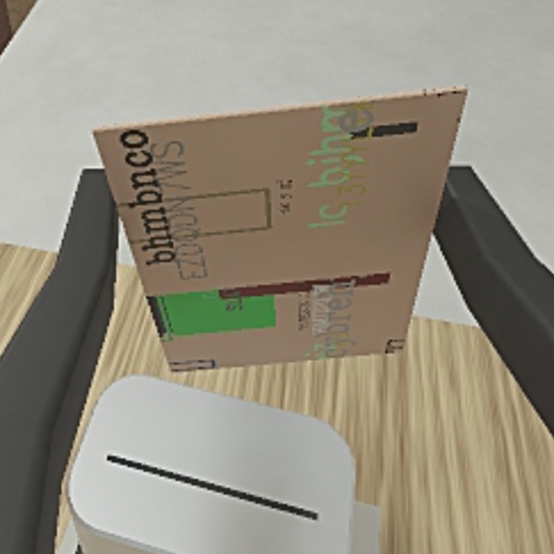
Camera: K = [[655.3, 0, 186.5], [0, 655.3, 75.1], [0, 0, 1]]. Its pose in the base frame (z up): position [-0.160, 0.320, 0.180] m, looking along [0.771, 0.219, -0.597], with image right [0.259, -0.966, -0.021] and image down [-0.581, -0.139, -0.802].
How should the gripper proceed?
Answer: Swing the gripped piece's top 5 degrees to the right and 7 degrees away from the viewer, pivoting on its tip. Roll it 17 degrees clockwise, as seen from its top. Move the gripped piece 16 mm to the left and 14 mm toward the viewer. Then push it straight in.

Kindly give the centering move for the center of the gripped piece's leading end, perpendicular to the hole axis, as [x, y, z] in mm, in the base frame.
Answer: [-16.3, 14.5, 0.0]

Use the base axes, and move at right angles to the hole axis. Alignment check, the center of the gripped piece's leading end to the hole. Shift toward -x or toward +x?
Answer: -x

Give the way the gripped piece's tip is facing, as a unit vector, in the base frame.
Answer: [0.14, -0.06, -0.99]

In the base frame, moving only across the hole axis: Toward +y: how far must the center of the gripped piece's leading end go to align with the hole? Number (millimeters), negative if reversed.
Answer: 15

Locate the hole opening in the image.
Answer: (208, 486)

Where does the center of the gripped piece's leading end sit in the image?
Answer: (285, 361)

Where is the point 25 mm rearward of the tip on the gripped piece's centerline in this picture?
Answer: (283, 310)

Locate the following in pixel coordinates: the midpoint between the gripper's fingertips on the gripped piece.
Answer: (275, 192)

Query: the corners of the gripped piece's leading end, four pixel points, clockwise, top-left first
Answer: (176, 369), (395, 349), (396, 352), (176, 373)

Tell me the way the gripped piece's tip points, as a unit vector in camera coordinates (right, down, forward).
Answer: [0.12, 0.72, 0.68]

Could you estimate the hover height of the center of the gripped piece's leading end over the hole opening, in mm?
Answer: 37

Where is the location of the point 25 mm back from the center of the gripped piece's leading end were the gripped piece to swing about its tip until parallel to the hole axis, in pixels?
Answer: (293, 296)

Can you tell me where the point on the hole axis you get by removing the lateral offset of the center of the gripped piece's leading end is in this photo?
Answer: (208, 413)

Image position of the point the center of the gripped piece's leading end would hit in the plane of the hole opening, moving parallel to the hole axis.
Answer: (275, 436)
